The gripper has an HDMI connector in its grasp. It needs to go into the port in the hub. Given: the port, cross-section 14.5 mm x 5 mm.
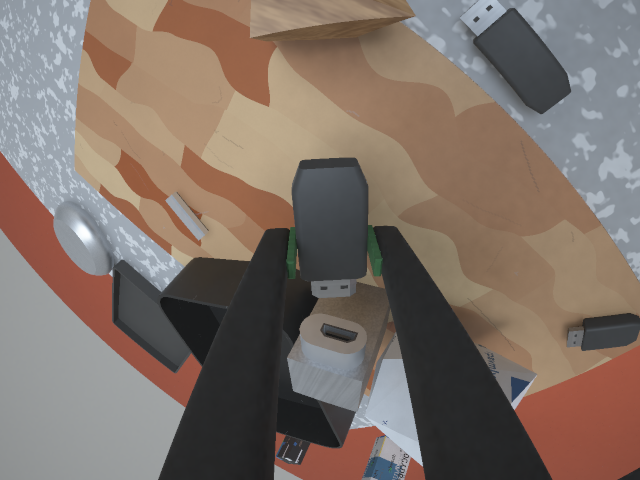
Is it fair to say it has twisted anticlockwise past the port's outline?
Yes
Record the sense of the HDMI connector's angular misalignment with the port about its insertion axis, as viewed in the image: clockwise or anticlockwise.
anticlockwise
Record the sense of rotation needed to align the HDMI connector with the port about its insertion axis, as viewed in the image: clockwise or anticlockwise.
clockwise
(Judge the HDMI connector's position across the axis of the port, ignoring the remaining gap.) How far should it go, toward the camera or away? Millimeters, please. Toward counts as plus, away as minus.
-16 mm
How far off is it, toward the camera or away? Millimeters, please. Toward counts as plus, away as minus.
+16 mm
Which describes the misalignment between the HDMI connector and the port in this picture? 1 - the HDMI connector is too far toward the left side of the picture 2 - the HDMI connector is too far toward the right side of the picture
1
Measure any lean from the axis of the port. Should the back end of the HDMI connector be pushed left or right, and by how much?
Right, 2°
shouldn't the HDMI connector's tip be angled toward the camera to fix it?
no
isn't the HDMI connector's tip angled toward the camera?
yes
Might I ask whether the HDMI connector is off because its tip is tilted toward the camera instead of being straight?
Yes
